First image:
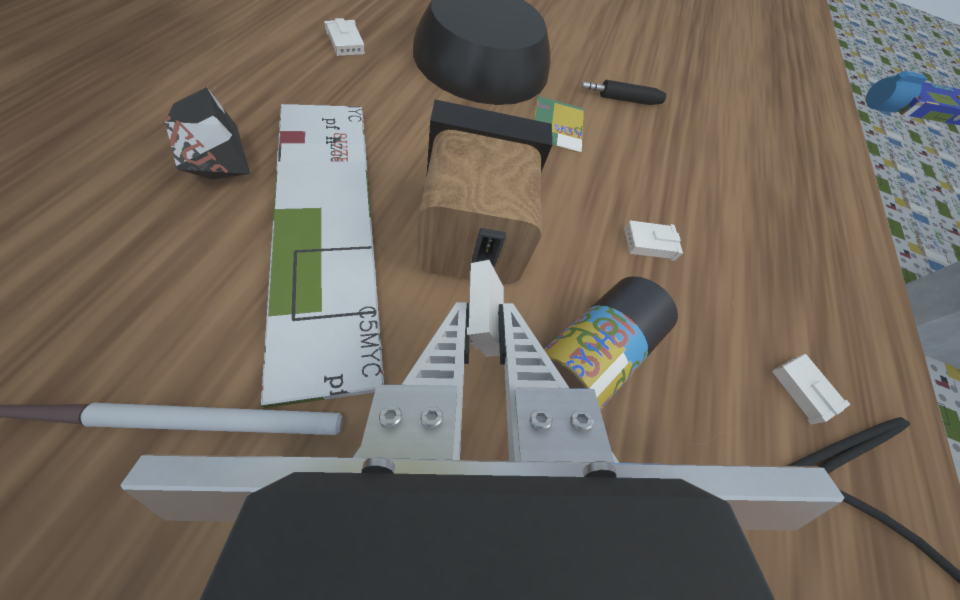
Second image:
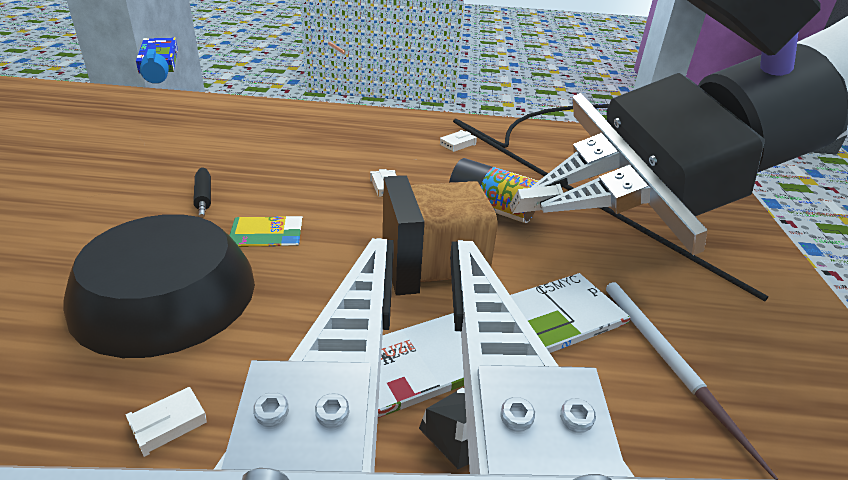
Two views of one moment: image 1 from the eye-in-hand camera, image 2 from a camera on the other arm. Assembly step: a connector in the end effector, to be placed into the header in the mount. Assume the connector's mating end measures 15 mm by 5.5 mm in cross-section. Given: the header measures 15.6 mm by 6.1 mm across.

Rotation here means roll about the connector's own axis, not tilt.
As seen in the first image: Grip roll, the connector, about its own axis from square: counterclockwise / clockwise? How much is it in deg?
counterclockwise, 20°

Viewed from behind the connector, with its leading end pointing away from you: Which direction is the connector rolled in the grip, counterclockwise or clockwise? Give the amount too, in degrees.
counterclockwise, 20°
